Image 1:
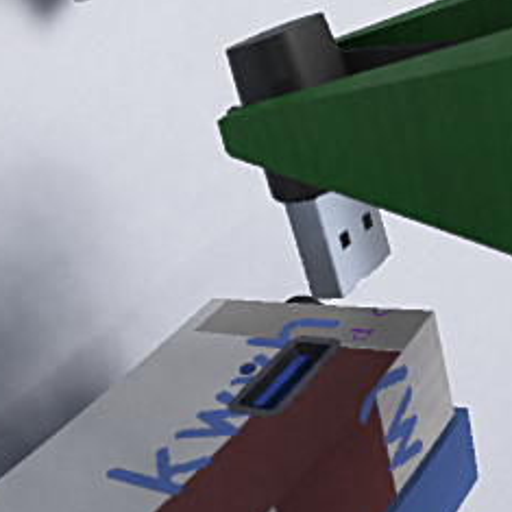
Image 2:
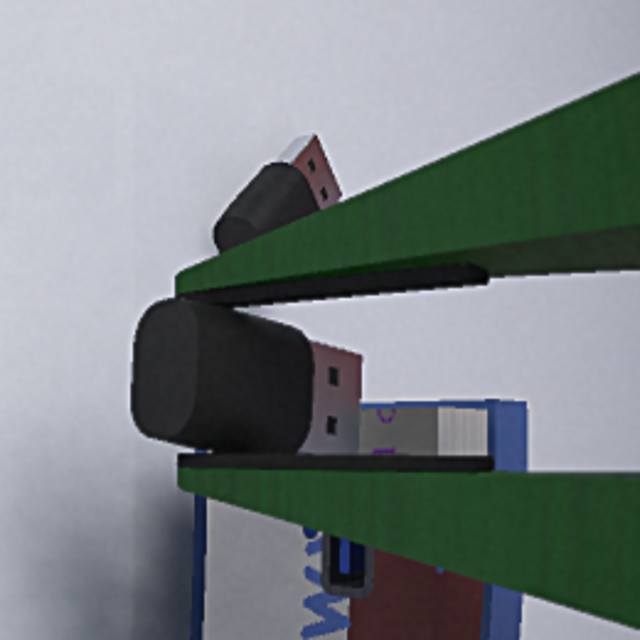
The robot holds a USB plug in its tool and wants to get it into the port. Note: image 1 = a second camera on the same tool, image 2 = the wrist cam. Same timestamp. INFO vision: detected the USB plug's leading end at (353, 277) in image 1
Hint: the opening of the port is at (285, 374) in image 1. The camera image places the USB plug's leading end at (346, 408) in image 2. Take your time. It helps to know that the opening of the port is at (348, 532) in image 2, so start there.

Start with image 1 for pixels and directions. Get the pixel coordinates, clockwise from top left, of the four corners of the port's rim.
(297, 341), (332, 344), (272, 411), (235, 405)
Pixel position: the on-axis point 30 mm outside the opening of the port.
(205, 124)
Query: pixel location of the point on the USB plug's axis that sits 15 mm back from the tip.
(317, 156)
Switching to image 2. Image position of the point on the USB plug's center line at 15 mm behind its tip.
(263, 389)
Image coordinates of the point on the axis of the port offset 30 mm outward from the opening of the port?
(192, 550)
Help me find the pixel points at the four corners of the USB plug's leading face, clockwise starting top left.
(333, 356), (363, 353), (359, 462), (328, 461)
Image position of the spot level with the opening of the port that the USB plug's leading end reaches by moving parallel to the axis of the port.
(363, 409)
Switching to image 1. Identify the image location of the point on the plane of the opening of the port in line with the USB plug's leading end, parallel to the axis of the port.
(361, 307)
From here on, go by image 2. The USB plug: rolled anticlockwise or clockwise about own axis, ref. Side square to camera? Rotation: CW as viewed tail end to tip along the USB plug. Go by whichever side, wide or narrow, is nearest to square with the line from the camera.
anticlockwise
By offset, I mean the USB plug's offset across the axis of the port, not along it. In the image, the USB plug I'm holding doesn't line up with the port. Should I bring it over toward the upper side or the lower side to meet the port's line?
lower
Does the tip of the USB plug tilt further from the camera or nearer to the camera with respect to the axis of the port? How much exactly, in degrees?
5 degrees nearer
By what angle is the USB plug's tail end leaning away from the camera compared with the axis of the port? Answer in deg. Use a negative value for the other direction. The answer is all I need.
5
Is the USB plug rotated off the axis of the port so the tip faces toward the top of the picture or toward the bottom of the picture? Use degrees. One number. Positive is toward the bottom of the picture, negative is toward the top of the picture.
6
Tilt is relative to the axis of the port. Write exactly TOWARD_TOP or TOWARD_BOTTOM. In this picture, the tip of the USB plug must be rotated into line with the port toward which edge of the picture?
TOWARD_TOP
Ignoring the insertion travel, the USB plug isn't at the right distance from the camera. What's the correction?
Move it farther from the camera.
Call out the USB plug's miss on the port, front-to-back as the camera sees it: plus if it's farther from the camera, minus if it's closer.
-2.6 mm
